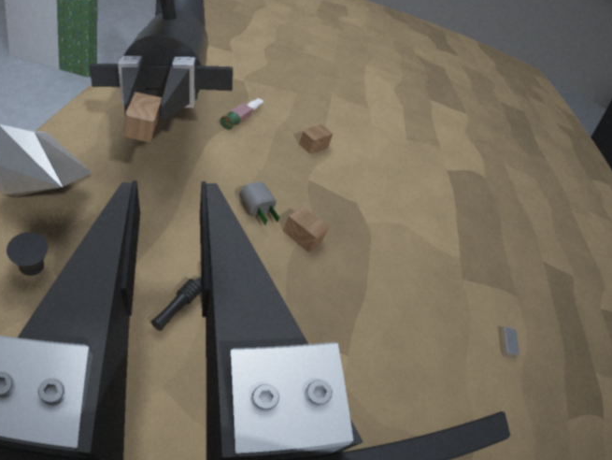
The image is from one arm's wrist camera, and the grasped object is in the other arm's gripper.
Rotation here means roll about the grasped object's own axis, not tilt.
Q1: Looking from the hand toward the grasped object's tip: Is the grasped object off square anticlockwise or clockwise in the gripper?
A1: anticlockwise
